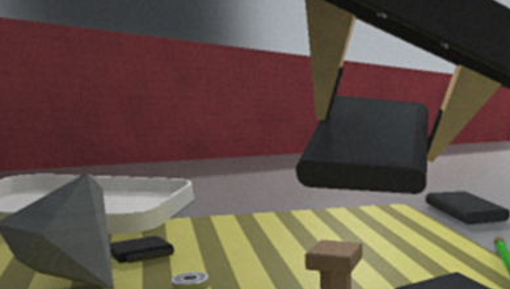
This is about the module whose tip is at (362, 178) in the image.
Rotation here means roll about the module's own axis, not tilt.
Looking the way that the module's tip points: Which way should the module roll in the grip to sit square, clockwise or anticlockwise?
anticlockwise

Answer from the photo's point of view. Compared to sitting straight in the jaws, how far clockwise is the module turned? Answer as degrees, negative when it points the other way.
-18.4
